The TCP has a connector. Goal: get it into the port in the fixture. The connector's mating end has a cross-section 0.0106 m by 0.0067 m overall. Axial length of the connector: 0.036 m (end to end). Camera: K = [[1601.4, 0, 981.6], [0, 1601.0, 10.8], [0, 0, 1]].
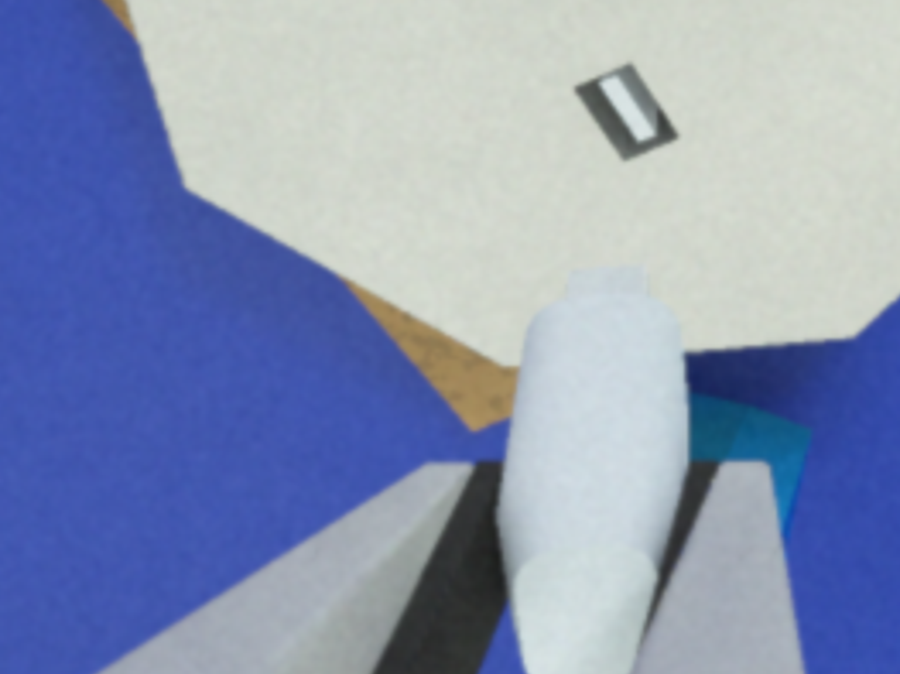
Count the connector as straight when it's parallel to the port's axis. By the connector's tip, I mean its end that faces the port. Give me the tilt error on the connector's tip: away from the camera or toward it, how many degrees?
Away from the camera, 6°

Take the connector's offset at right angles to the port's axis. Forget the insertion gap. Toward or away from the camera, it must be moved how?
Away from the camera

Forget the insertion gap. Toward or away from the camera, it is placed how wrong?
Too much toward the camera

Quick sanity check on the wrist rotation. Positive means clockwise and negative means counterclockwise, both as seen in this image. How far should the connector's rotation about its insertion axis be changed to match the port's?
-25°

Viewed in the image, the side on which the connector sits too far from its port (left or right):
Right

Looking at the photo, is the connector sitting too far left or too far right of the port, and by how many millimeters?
Too far right, 0.9 mm
